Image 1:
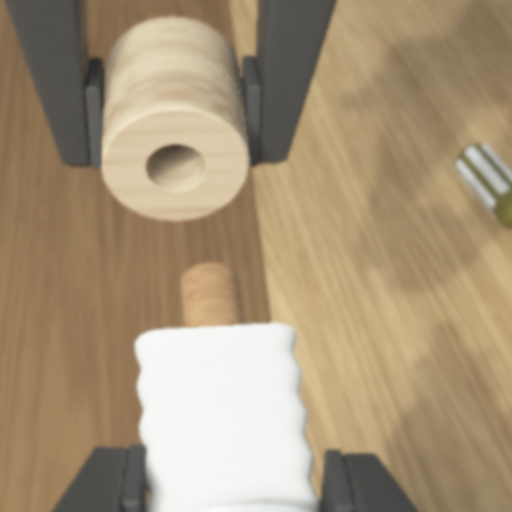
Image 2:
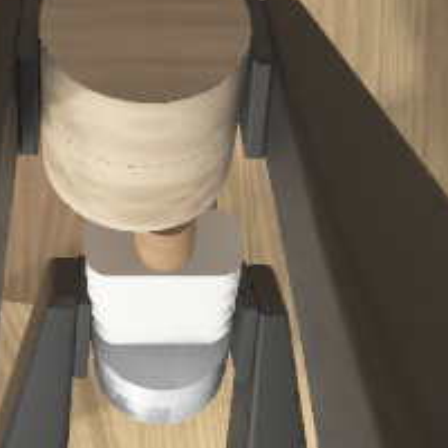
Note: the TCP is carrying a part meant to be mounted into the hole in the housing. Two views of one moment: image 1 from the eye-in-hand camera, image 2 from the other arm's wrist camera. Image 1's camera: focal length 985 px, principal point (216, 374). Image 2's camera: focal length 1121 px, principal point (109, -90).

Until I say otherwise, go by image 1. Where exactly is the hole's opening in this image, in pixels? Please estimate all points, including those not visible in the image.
(175, 168)
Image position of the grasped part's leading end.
(210, 278)
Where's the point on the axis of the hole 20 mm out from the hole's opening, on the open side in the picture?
(178, 258)
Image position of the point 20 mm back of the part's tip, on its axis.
(221, 394)
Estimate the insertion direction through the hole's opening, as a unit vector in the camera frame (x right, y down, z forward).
[-0.05, -0.80, 0.60]
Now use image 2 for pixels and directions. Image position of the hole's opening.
(137, 151)
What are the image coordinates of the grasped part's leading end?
(165, 206)
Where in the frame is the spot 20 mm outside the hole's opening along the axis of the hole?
(131, 240)
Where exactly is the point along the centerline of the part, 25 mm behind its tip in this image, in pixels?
(162, 276)
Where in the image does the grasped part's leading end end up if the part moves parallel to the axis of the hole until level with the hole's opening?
(173, 119)
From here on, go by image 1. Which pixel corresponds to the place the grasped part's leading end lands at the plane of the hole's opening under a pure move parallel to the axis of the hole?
(204, 191)
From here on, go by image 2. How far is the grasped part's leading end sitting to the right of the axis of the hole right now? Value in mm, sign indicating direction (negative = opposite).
4.3
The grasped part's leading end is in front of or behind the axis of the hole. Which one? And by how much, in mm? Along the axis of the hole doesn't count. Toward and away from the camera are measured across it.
5.5 mm behind
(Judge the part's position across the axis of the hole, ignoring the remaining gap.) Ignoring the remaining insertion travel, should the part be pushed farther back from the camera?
No.
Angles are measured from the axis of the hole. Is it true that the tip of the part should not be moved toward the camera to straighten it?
Yes
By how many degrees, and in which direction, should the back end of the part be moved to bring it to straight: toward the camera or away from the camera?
9°, toward the camera
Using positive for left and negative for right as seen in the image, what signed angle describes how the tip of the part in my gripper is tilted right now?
2°
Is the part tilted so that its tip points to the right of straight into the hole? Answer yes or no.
no
